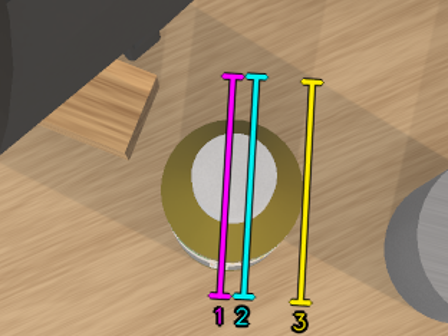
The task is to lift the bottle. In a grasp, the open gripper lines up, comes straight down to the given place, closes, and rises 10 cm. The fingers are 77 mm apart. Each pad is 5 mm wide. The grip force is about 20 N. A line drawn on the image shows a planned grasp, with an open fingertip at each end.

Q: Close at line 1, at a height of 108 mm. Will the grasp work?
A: Yes
